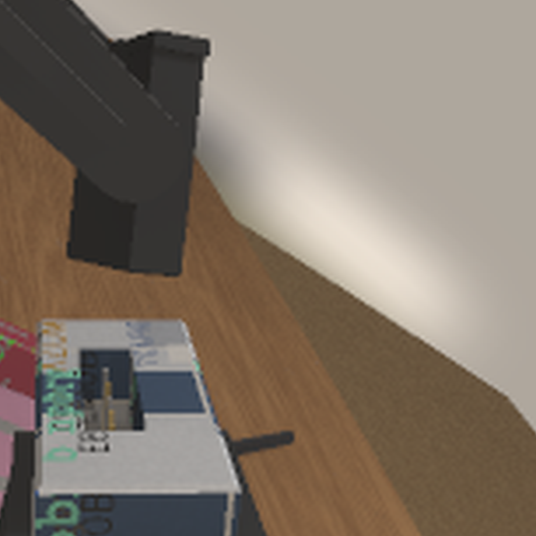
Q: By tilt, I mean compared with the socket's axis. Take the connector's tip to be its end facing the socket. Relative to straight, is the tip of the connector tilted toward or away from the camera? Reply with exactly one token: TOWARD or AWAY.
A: TOWARD
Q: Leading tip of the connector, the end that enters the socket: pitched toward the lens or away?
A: Toward the lens
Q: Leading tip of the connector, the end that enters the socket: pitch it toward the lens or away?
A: Away
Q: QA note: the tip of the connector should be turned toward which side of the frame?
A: Right
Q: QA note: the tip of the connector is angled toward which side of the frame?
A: Left
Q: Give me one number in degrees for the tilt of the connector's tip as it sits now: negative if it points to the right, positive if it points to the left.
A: +5°
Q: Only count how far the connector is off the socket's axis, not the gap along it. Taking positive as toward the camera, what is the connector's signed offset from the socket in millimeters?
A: -7 mm
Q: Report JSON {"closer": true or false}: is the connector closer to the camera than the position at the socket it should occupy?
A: {"closer": false}
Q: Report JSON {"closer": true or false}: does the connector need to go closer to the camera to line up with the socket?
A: {"closer": true}
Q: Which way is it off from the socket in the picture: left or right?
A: Right
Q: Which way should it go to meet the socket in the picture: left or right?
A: Left
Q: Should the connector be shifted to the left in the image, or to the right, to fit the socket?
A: It should be shifted to the left.
